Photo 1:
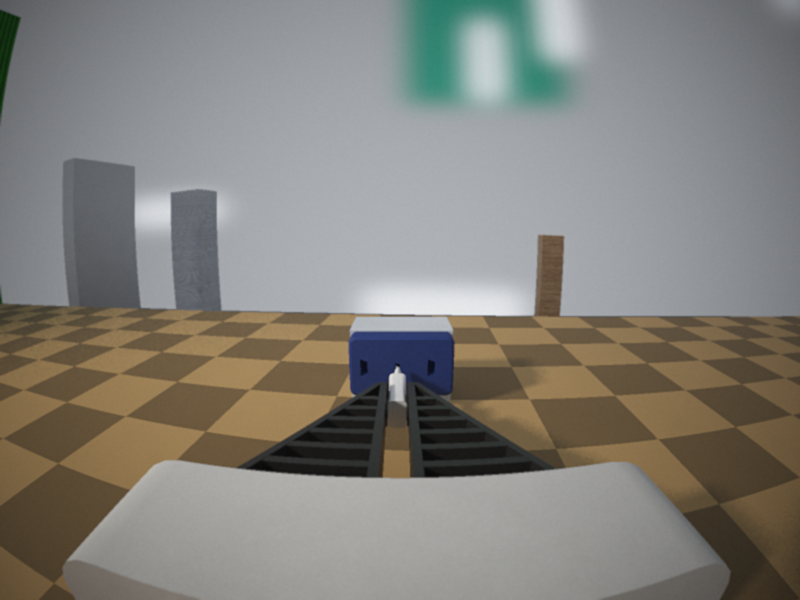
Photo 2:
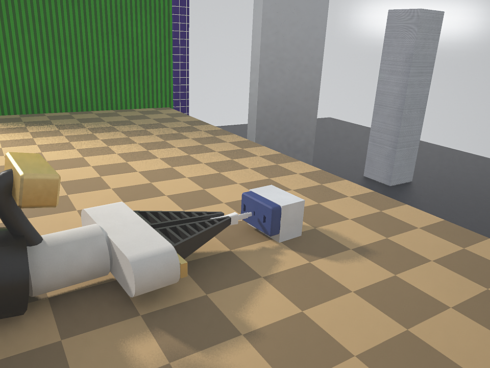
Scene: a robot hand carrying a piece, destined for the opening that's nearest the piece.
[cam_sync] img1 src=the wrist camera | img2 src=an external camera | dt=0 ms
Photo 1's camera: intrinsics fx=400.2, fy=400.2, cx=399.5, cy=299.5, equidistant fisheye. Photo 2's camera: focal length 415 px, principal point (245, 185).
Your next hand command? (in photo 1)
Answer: It's lined up and straight, so slide it straight in.
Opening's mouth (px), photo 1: (397, 368)
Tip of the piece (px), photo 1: (397, 370)
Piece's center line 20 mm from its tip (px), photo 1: (397, 386)
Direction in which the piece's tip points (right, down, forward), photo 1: [0.00, -0.18, 0.98]
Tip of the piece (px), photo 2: (251, 214)
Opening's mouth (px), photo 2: (254, 213)
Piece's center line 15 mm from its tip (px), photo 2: (239, 217)
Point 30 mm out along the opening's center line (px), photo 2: (229, 219)
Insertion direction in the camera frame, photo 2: [0.80, -0.17, 0.57]
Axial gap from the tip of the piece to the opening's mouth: 3.8 mm
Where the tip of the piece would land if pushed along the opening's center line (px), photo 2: (254, 213)
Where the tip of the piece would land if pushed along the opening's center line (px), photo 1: (397, 367)
